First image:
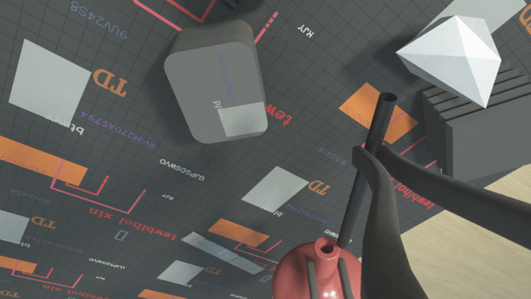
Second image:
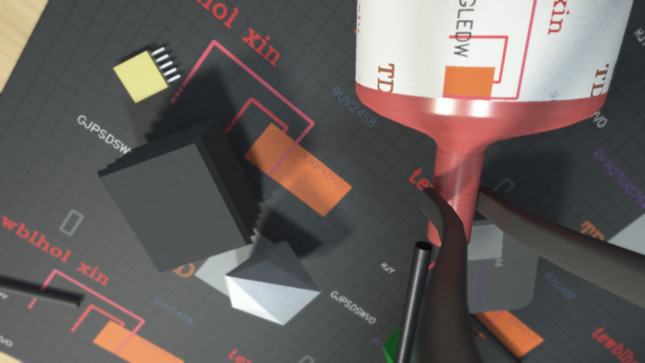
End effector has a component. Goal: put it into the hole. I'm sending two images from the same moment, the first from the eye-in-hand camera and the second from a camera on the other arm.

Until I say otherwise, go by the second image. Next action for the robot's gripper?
Tilt the component's rear end 4° right, pivoting on its tip. Move the component 0.72 cm right and 0.26 cm to the far side. Then guide it straight in.
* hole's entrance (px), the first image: (326, 247)
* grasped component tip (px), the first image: (342, 243)
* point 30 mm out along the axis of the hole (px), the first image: (331, 212)
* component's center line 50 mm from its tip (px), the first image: (363, 176)
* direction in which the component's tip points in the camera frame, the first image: [0.00, 0.74, 0.67]
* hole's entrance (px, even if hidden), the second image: (448, 238)
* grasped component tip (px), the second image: (423, 245)
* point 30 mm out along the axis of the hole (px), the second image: (438, 311)
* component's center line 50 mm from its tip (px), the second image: (402, 359)
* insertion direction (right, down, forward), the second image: [-0.01, -0.92, -0.38]
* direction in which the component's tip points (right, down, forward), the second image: [0.06, -0.92, -0.38]
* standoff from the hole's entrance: 0.25 cm
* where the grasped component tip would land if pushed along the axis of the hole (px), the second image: (424, 238)
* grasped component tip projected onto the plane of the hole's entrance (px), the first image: (341, 246)
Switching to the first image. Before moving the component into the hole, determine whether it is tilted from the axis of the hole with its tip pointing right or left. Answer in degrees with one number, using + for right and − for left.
-4
